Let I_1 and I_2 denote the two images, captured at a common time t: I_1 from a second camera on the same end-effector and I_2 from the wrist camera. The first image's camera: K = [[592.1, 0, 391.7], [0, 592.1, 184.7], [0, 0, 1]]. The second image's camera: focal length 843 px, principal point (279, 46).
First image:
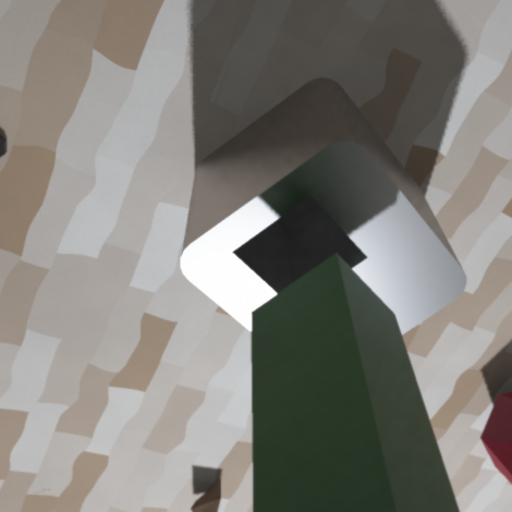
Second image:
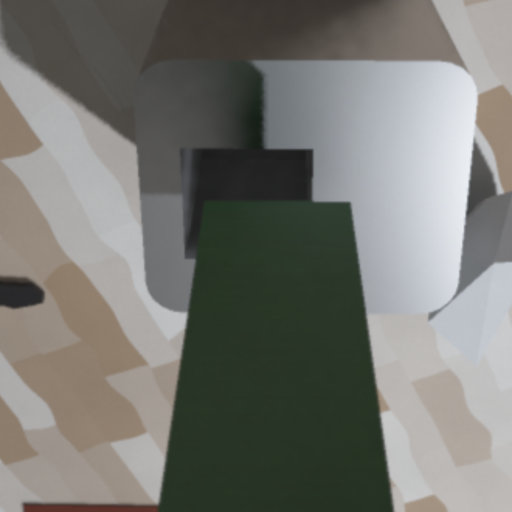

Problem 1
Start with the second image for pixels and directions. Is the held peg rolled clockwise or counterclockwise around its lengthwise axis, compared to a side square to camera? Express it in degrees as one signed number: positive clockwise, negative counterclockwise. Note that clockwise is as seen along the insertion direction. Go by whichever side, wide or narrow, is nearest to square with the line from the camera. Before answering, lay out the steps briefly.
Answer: Across its tip, its midline runs from (206, 261) to (348, 262)
Square to the camera, that would run from (206, 261) to (348, 262)
So it's rolled about 0°
Answer: 0
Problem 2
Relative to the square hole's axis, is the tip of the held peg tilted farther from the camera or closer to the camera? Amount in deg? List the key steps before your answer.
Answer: Tip at (277, 261)
50 mm back along its center line: (276, 486)
If it were straight, that would be at (276, 486)
The difference has a component of 0.0 px farther from the camera
At about 5.35 px/mm, that's 0.0 / 5.35 = 0.0 mm
Its back end leans asin(0.0 / 50) = 0° that way
Answer: 0°
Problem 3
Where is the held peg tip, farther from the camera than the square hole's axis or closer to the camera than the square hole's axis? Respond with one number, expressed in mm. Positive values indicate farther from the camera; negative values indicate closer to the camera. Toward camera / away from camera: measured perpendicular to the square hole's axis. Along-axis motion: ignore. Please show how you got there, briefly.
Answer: The second image: tip at (277, 261), square hole at (247, 205)
The first image: tip at (325, 312), square hole at (301, 254)
Let g be the gap along the axis, d the offset away from the second image's camera, and s the offset to the right in the second image
s ≈ 6.4 mm
In the second image it looks 10.2 mm out along the axis: 0.54 g + 0.84 d - 0.03 s = 10.2
In the first image it looks 3.9 mm across the axis (right is positive): -0.87 d + 0.49 s = 3.9
Solving: g = 20.6 mm, d = -0.9 mm
Answer: -0.9
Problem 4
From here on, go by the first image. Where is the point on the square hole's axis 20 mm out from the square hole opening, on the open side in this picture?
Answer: (308, 299)
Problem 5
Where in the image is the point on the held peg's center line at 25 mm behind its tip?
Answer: (338, 385)
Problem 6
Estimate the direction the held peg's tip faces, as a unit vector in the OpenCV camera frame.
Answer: [-0.21, -0.47, 0.86]
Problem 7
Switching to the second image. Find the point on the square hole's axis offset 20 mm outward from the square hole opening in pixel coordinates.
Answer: (243, 263)
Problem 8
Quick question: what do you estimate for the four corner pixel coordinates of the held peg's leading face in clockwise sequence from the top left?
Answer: (204, 200), (350, 201), (345, 319), (208, 318)
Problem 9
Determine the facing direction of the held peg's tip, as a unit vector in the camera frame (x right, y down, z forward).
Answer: [0.00, -0.38, 0.93]
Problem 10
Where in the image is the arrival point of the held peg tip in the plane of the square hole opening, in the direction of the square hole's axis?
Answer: (277, 203)
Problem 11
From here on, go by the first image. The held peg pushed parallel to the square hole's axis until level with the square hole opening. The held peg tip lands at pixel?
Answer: (317, 267)
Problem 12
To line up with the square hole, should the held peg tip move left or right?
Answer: Left
